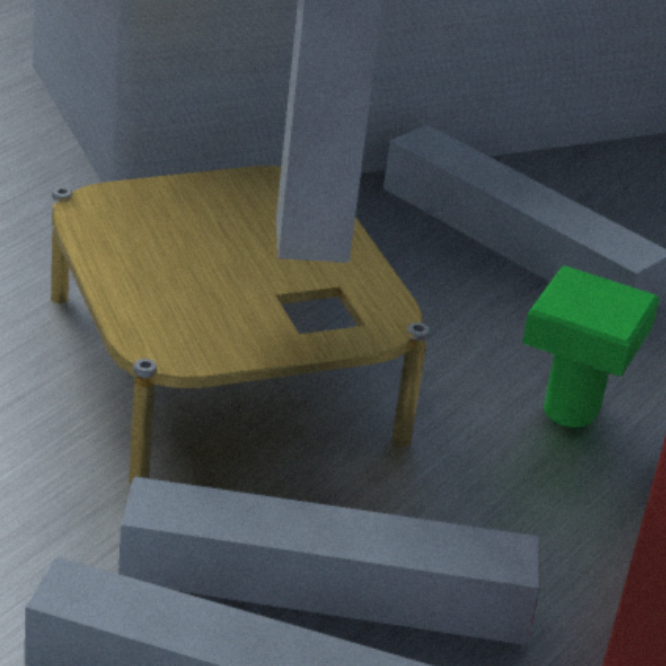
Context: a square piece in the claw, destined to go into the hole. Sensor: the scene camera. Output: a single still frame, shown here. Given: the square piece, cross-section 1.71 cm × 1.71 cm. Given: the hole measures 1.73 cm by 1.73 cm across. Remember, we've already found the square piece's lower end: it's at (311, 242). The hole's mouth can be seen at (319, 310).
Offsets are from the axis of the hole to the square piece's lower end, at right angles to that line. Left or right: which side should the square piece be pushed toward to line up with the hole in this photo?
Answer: right

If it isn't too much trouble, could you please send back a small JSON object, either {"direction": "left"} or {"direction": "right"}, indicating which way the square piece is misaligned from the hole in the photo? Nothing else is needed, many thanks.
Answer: {"direction": "left"}

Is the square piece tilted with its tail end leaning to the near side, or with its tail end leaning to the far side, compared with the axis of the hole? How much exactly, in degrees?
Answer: 0 degrees

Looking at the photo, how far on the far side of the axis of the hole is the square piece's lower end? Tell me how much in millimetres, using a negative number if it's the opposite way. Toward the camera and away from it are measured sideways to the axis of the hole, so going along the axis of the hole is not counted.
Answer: +2.9

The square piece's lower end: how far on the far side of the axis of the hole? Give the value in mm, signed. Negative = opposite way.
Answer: +2.9

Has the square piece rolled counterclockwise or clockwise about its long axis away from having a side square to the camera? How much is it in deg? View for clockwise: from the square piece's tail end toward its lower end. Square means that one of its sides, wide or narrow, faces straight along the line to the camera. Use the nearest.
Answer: counterclockwise, 6 degrees

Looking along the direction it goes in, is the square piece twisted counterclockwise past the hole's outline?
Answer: No.

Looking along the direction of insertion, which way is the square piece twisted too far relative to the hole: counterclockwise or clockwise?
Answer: clockwise
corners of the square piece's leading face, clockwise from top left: (275, 222), (344, 225), (349, 263), (278, 259)
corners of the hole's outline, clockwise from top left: (274, 294), (339, 286), (365, 325), (298, 334)
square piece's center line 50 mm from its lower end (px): (332, 58)
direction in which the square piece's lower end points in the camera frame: [-0.04, 0.84, 0.54]
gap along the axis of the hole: 17.5 mm
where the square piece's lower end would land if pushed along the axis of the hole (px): (305, 301)
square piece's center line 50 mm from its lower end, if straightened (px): (332, 58)
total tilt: 0 degrees
